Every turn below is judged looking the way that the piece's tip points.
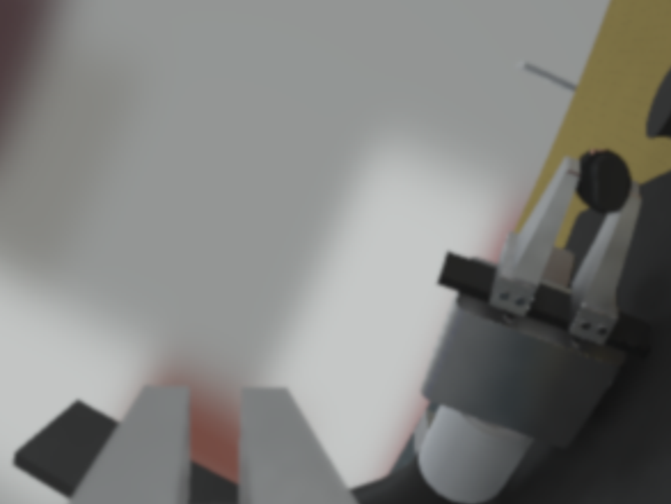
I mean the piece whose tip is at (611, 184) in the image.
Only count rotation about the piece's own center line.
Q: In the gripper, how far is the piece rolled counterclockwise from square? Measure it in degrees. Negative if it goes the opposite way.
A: -20.4
